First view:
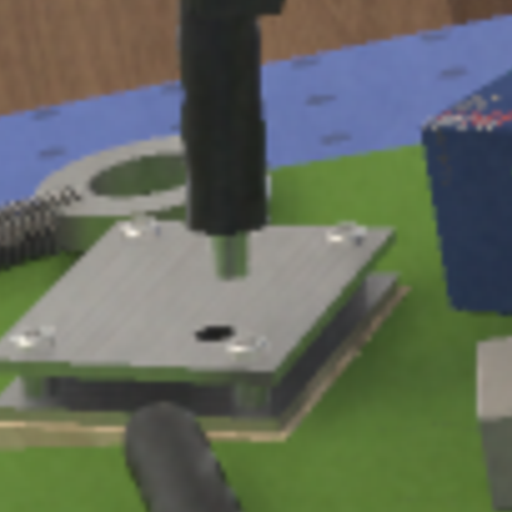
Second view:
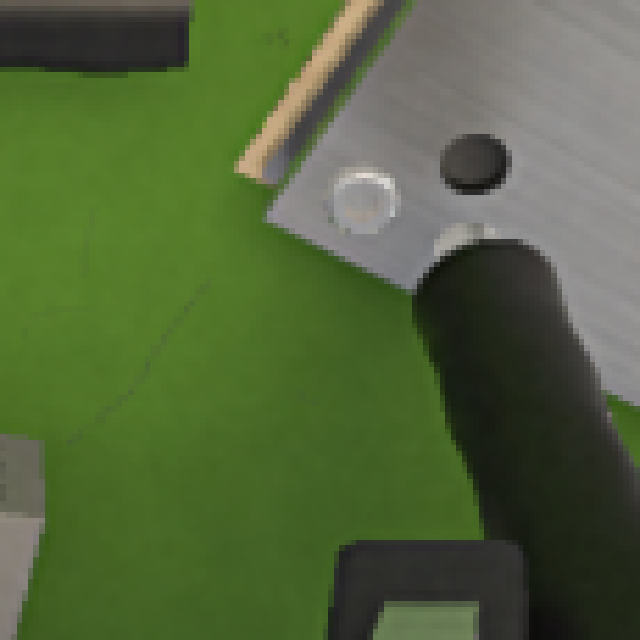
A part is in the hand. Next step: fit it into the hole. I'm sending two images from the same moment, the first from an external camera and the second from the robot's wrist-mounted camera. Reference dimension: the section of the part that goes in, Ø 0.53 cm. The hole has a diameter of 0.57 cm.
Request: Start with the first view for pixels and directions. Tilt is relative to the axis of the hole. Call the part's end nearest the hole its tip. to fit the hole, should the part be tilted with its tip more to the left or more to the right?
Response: right
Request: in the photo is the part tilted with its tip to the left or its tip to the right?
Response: left
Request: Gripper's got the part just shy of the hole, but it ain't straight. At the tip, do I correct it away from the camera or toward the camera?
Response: Away
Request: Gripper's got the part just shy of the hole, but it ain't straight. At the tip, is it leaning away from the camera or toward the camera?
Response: Toward
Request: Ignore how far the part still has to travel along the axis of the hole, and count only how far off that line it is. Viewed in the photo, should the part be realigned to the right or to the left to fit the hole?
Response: Left
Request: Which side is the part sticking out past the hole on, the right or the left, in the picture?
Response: right
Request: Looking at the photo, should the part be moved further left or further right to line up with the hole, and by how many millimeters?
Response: Further left, 2.9 mm
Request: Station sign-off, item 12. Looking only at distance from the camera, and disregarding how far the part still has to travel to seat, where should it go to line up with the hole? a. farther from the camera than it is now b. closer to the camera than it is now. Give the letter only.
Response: a
